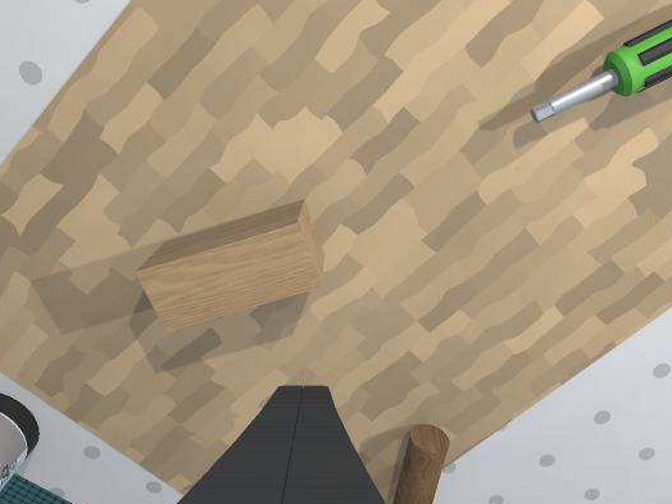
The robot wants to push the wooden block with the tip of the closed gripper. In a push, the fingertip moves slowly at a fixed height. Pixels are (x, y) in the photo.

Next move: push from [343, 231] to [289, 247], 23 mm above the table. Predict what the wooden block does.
It slides along with almost no turn.
